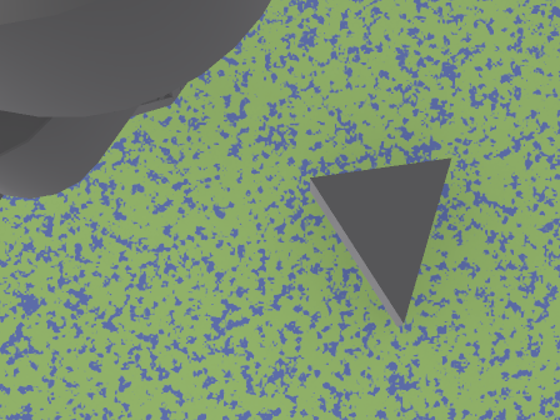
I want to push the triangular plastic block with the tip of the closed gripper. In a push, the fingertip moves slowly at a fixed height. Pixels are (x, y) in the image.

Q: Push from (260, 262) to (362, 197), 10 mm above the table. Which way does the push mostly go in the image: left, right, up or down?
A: right

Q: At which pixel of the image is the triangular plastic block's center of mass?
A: (385, 225)

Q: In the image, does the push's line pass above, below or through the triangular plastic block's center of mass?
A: Above it

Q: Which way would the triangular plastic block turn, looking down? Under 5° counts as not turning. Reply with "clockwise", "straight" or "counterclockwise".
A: clockwise
